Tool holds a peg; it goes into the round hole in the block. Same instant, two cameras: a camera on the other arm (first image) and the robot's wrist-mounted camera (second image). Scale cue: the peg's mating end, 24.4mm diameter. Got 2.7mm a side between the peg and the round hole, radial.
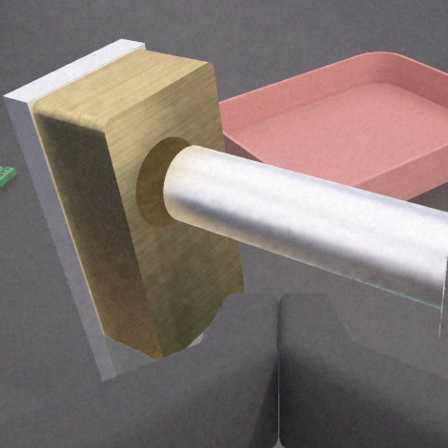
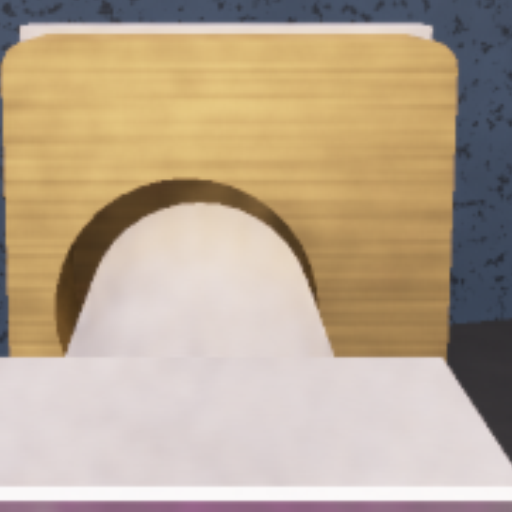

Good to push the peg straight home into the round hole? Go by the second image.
Yes. It's lined up and straight, so slide it straight in.
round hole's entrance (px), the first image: (168, 182)
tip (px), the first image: (189, 183)
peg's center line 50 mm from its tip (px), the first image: (325, 224)
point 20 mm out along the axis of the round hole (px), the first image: (217, 197)
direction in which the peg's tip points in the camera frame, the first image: [-0.83, -0.30, 0.47]
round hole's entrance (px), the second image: (186, 310)
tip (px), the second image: (199, 314)
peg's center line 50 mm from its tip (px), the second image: (199, 422)
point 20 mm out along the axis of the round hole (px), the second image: (184, 344)
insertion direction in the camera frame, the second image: [0.00, -0.26, 0.97]
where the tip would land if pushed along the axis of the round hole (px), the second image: (199, 302)
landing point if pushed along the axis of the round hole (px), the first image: (171, 178)
